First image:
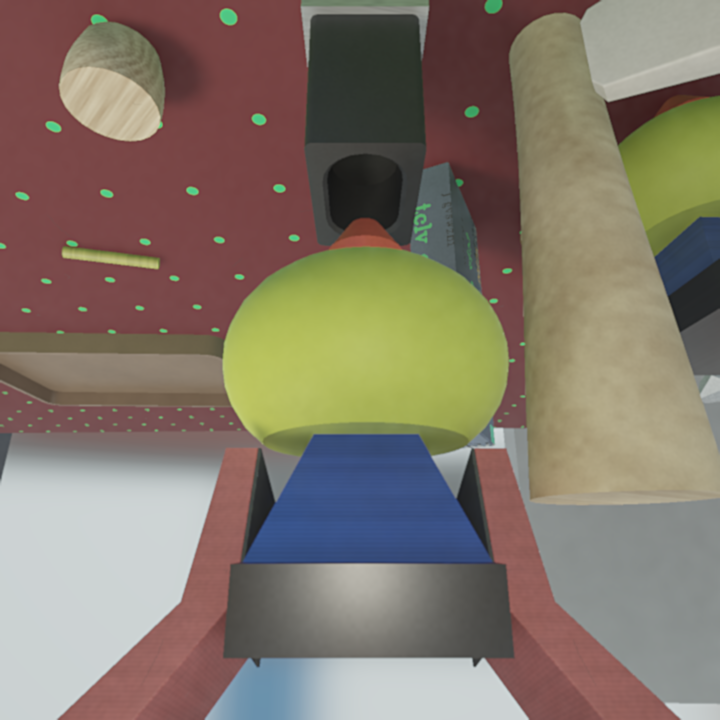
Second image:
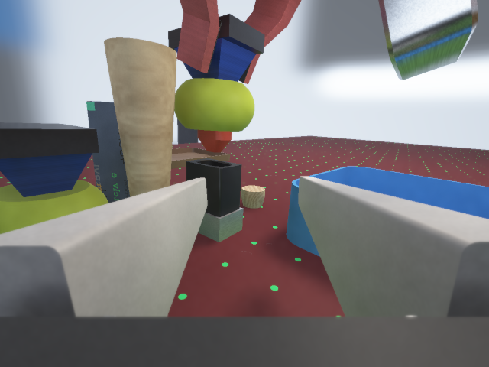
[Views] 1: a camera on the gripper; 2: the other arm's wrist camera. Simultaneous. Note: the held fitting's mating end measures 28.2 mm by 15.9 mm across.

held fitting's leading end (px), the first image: (364, 234)
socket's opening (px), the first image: (364, 201)
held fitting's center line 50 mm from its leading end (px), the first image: (365, 459)
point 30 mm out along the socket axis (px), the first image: (365, 321)
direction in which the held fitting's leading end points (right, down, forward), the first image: [0.00, -0.94, 0.34]
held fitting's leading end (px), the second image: (213, 151)
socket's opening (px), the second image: (213, 162)
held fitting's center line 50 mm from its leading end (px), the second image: (215, 79)
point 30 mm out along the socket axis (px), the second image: (214, 121)
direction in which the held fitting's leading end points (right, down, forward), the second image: [-0.05, 0.96, 0.26]
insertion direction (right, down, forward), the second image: [-0.05, 0.96, 0.26]
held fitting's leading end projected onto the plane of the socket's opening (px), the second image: (213, 162)
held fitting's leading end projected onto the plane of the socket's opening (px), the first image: (364, 201)
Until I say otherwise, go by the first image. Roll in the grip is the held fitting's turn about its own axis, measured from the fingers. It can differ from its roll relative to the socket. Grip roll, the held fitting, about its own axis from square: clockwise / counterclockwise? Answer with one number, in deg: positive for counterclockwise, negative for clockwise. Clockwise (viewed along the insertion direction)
0
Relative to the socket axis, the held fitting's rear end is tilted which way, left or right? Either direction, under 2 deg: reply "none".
none
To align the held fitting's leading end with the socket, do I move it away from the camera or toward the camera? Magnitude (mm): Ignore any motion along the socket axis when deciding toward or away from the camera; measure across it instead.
0.0 mm
